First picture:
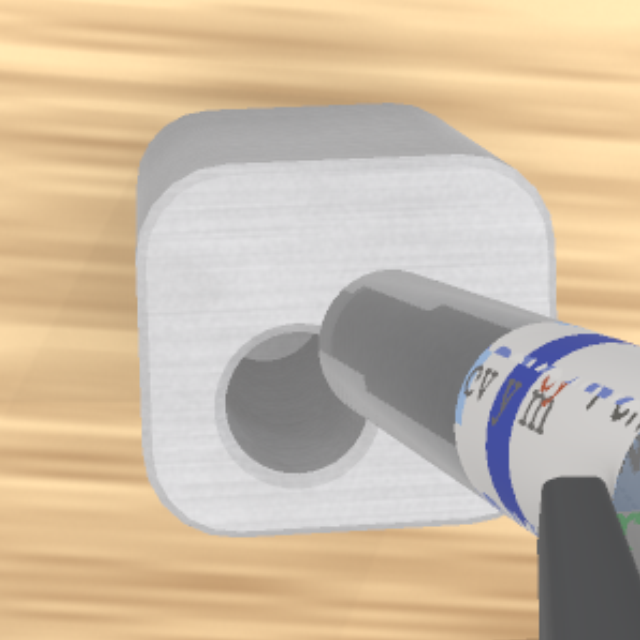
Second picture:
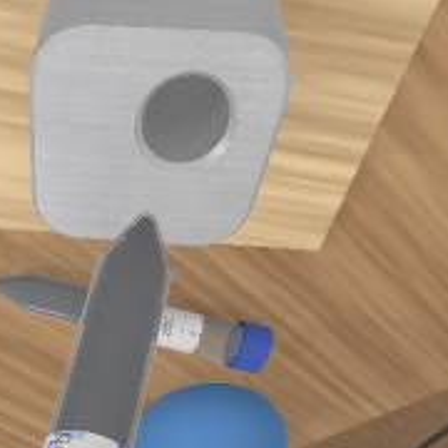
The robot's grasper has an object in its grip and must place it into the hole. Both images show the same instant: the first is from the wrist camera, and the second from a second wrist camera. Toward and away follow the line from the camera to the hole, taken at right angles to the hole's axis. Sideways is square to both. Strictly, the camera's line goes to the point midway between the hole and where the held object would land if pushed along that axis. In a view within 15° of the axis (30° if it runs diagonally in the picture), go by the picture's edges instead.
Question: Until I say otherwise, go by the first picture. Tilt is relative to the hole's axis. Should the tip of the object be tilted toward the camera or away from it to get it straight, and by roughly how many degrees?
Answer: Toward the camera, 3°
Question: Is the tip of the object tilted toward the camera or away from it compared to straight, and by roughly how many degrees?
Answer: Away from the camera, 3°
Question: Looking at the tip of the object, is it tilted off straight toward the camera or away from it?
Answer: Away
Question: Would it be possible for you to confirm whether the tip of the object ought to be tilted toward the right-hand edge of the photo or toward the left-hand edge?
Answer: It ought to be tilted toward the right-hand edge.
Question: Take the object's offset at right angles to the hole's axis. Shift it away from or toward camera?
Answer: Away
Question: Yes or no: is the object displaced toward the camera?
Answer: Yes
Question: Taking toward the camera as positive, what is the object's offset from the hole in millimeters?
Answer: 10 mm
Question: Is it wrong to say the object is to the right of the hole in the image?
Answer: No
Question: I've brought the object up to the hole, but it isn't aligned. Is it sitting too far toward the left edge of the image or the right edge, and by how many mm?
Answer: The right edge, 9 mm
